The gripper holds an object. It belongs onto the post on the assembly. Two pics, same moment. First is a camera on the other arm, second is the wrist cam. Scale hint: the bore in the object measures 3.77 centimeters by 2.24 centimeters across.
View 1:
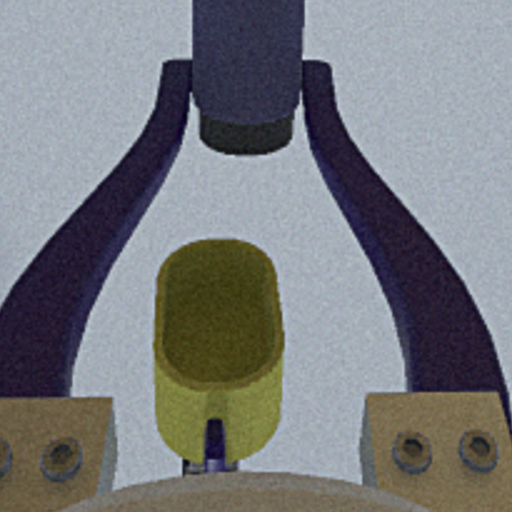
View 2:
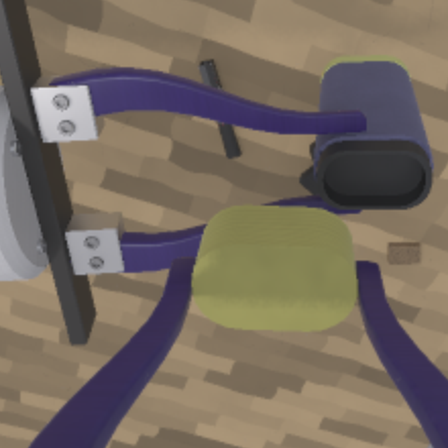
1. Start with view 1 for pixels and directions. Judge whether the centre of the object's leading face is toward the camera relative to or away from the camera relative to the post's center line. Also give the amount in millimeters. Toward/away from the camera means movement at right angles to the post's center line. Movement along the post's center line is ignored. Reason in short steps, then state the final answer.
View 1: leading end at (218, 305), post at (246, 112)
View 2: leading end at (277, 246), post at (374, 181)
Let g be the gap along the axis, d the offset away from view 1's camera, and s the offset to the right in view 1
s ≈ -5.6 mm
In view 1 it looks 39.9 mm out along the axis: 0.87 g - 0.5 d - 0.01 s = 39.9
In view 2 it looks -28.1 mm across the axis (right is positive): 0.99 d + 0.12 s = -28.1
Solving: g = 29.9 mm, d = -27.7 mm
Answer: Toward, 27.7 mm
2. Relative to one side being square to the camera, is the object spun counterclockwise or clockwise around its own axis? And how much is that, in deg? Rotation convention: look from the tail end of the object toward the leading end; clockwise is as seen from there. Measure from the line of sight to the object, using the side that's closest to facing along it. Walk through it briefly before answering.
Across its leading end, its midline runs from (154, 309) to (280, 301)
Square to the camera, that would run from (154, 307) to (280, 303)
So it's rolled about 2° clockwise
Answer: Clockwise, 2°
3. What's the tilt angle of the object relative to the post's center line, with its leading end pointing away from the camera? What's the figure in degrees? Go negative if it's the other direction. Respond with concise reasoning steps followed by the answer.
Leading end at (218, 305)
10 mm back along its center line: (218, 341)
If it were straight, that would be at (217, 342)
The difference has a component of 1.7 px away from the camera
At about 3.61 px/mm, that's 1.7 / 3.61 = 0.5 mm
Its tail end leans asin(0.5 / 10) = 3° that way, so its leading end points toward the camera
Answer: -3
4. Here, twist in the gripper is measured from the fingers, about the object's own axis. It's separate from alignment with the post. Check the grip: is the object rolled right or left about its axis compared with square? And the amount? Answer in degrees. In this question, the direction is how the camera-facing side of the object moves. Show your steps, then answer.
Across its leading end, its midline runs from (154, 309) to (280, 301)
Square in the fingers, that would run from (154, 309) to (280, 301)
So it's rolled about 0°
Answer: 0°
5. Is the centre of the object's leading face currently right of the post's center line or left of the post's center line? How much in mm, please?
Left, 5.6 mm
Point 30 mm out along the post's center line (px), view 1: (244, 221)
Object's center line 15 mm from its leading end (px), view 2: (275, 278)
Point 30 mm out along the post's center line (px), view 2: (378, 231)
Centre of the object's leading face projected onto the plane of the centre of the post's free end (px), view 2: (286, 195)
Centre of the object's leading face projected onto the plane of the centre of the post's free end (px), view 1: (219, 183)
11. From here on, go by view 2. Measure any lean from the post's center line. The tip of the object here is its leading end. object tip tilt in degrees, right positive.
-3
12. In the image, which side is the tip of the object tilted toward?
Left
